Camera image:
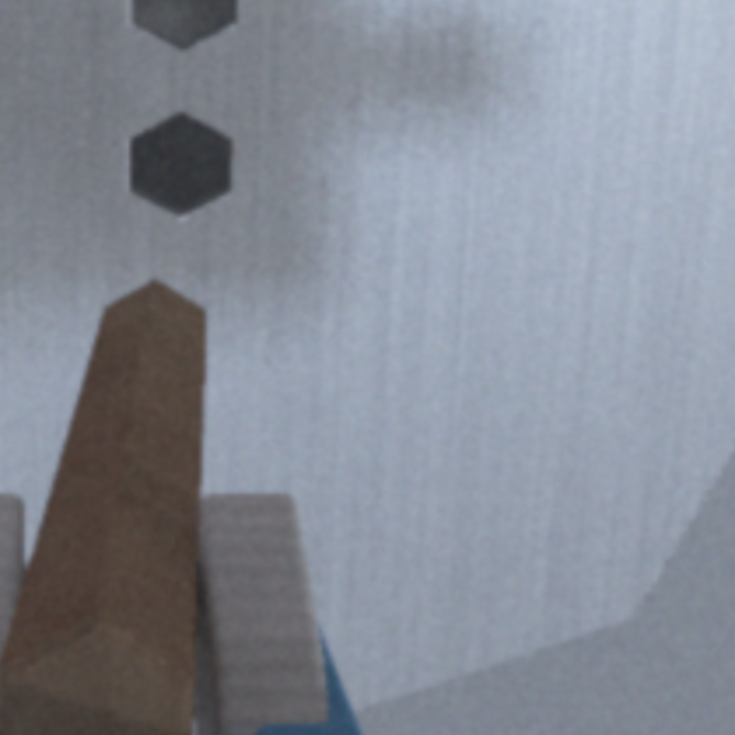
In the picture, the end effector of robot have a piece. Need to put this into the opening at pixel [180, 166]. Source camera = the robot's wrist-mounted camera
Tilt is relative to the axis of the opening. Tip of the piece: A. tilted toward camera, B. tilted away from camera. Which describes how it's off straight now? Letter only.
B
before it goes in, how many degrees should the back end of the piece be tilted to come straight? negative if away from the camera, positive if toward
-20°
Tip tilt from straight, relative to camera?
20° away from the camera.
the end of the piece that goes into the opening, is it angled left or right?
right
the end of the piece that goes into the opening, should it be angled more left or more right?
left
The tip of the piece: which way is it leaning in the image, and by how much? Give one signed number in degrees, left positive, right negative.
-3°
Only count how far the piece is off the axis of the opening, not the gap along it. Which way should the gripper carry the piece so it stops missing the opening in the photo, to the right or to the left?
It should carry it to the right.
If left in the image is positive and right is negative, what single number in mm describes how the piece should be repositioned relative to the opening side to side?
-4 mm
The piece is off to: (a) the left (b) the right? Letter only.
a
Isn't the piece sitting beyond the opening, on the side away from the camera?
Yes
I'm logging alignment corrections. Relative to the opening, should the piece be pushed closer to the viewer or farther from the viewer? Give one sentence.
It should be pushed closer to the viewer.
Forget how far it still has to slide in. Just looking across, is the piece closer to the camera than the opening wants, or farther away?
farther away
